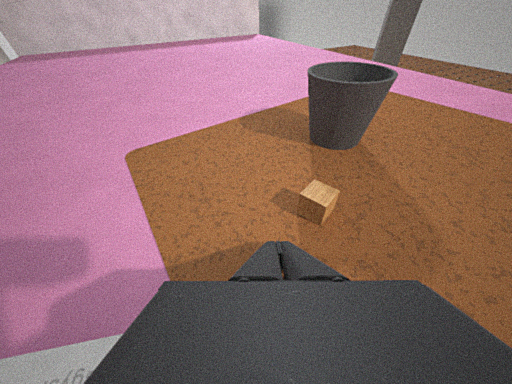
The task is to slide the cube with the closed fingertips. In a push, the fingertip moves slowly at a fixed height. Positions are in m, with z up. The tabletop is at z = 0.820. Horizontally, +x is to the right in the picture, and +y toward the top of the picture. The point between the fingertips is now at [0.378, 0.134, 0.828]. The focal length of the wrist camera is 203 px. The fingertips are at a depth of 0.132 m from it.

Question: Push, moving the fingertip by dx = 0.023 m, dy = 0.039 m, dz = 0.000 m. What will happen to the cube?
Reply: It slides, and turns clockwise by about 20° (seen from above).
